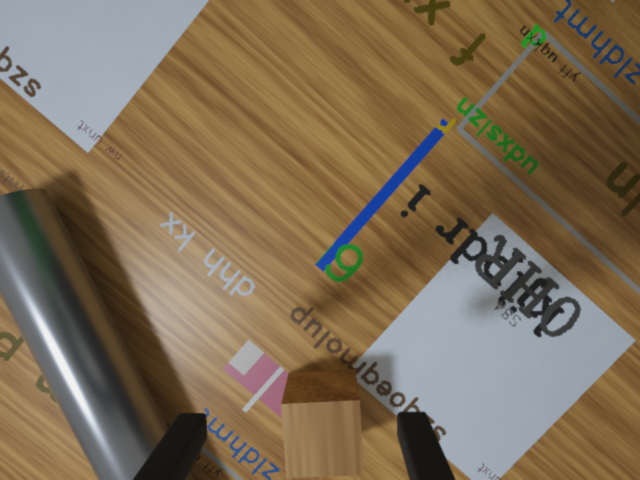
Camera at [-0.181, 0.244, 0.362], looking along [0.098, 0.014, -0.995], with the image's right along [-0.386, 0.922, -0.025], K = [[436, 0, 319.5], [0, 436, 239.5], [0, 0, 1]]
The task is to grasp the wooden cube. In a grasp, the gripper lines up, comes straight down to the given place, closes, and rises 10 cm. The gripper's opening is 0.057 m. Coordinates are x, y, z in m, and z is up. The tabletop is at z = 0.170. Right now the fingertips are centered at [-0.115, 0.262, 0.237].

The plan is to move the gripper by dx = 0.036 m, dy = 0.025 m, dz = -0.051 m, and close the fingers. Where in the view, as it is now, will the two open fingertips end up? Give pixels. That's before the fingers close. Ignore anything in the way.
[263, 459] and [397, 459]

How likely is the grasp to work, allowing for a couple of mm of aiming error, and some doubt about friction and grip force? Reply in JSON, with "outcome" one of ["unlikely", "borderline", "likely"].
{"outcome": "borderline"}

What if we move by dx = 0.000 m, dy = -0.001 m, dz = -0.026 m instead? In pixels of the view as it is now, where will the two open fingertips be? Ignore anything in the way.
[225, 387] and [383, 385]
